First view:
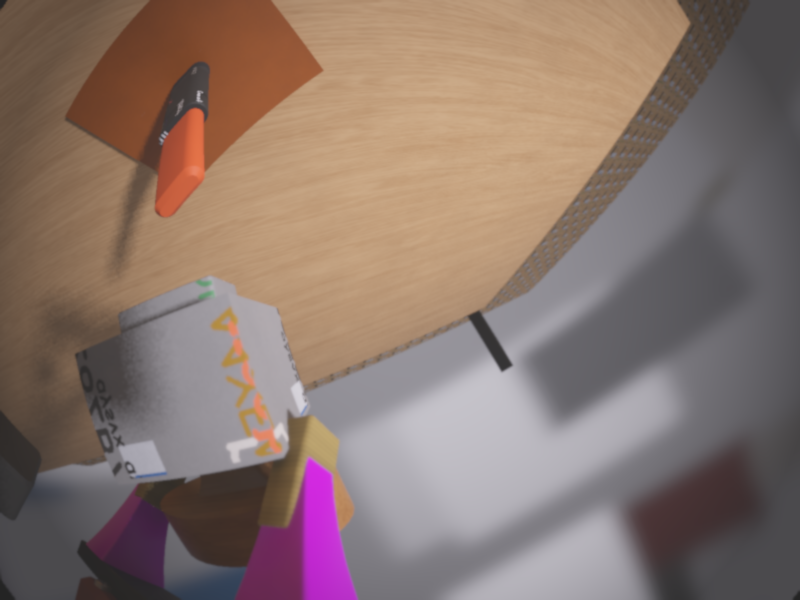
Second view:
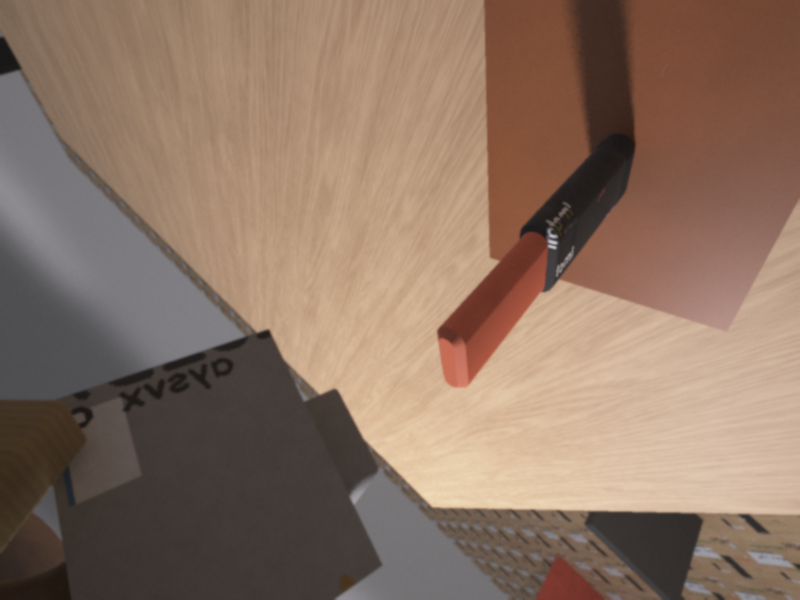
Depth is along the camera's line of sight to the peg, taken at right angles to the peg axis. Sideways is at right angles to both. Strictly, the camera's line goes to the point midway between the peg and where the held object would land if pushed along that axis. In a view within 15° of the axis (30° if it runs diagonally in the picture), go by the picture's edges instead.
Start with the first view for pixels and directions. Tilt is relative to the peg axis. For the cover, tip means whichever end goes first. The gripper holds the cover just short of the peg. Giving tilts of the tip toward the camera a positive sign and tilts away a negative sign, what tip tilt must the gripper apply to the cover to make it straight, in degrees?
-21°
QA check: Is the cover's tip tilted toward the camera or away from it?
The tip is tilted 21° toward the camera.
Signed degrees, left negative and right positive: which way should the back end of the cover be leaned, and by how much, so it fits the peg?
-5°
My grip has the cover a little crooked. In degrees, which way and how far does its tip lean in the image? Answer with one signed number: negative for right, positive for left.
5°
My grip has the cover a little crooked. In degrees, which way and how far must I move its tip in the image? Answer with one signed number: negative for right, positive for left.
-5°
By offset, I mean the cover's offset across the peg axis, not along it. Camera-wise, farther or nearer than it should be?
Farther
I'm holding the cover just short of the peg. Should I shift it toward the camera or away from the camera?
I should shift it toward the camera.
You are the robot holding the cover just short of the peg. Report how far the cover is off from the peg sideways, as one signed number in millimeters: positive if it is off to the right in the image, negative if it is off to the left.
-2.4 mm
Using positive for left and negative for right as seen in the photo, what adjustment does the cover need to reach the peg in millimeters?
-2.4 mm
